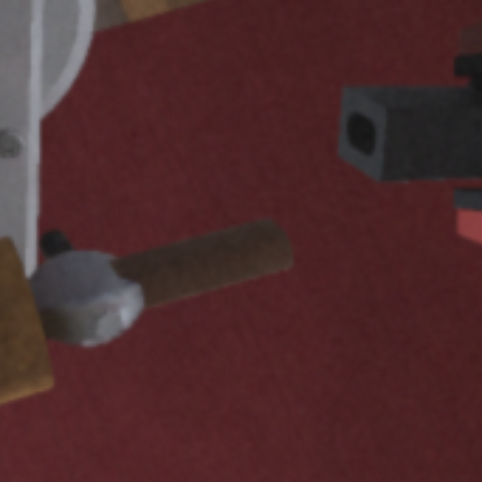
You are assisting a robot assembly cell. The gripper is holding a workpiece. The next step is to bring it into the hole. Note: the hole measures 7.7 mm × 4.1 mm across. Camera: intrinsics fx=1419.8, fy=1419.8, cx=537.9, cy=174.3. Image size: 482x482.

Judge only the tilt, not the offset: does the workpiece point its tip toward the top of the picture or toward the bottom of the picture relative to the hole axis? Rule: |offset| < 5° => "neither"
up
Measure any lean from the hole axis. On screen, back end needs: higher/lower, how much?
Higher, 12°
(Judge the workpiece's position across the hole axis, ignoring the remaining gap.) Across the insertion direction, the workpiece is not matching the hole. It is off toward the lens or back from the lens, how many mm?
Toward the lens, 6.9 mm.
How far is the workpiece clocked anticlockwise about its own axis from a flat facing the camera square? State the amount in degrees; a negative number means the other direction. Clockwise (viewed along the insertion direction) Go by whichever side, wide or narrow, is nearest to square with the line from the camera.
-25
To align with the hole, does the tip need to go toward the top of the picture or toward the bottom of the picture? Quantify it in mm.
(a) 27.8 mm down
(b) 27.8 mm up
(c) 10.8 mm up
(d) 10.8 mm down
c
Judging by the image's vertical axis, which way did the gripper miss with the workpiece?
Down
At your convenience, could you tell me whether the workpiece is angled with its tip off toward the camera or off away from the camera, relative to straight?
Toward
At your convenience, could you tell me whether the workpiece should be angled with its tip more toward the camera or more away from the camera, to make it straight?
Away
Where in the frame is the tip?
[280, 241]
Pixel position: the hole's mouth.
[361, 133]
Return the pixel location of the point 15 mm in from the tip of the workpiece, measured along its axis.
[128, 283]
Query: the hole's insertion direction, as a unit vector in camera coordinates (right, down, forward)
[0.86, -0.03, 0.52]
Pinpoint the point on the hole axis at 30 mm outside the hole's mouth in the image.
[73, 138]
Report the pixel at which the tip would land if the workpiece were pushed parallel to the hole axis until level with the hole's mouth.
[392, 235]
